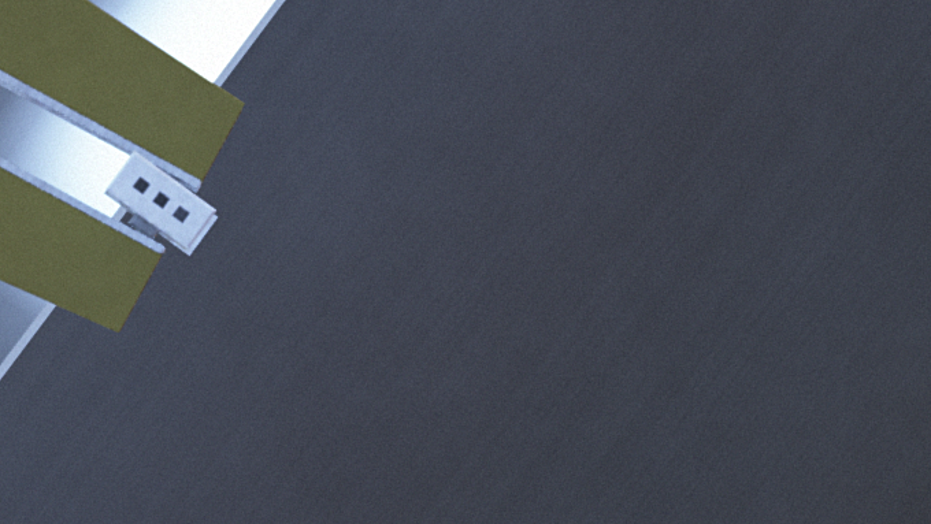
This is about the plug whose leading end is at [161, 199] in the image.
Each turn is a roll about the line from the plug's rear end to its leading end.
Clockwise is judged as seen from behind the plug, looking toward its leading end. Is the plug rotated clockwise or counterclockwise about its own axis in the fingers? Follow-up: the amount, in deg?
7 degrees counterclockwise

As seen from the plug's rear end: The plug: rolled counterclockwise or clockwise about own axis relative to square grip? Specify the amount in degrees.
7 degrees counterclockwise

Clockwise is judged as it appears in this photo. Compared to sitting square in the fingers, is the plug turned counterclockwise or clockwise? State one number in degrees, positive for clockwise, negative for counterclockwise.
7

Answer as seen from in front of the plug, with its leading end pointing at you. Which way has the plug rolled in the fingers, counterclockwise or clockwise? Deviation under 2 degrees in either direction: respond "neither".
Clockwise
